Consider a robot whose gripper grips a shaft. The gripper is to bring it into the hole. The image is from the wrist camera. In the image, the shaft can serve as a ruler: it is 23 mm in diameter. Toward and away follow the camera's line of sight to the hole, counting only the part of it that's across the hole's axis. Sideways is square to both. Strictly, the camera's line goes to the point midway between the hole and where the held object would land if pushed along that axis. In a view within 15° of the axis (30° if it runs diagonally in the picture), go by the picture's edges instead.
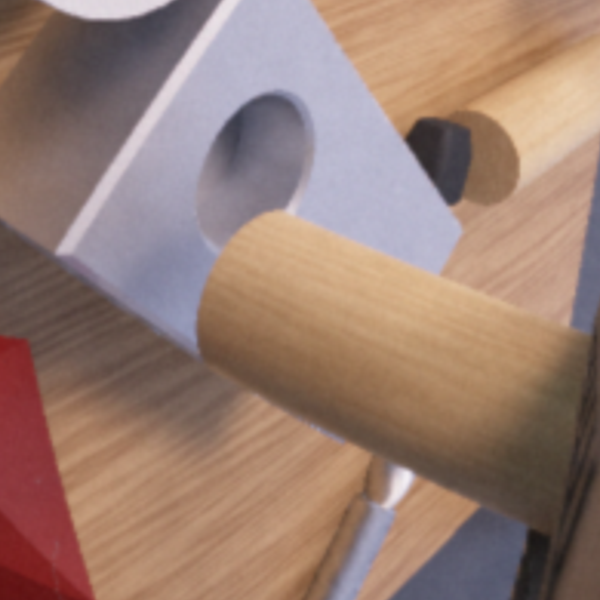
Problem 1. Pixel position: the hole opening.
[258, 175]
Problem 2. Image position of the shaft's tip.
[255, 294]
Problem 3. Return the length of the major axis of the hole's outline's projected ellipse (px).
165
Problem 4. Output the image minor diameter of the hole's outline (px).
97
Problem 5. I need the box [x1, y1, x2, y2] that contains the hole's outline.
[200, 96, 311, 252]
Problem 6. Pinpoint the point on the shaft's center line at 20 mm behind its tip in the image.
[384, 355]
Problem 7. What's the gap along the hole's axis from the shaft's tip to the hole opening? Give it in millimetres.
11.8 mm
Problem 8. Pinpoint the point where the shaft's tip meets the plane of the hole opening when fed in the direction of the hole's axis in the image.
[191, 259]
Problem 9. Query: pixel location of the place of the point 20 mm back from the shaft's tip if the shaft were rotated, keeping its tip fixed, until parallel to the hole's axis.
[381, 358]
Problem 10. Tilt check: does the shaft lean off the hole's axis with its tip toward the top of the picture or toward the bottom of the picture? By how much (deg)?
1 degree down
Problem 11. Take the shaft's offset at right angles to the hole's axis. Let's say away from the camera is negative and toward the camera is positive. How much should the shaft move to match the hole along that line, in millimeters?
-5.6 mm
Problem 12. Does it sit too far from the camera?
No.
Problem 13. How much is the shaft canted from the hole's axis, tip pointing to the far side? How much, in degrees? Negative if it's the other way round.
-1
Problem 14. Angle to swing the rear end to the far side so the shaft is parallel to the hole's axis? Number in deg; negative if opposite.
-1
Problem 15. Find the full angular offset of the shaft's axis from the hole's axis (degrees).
2
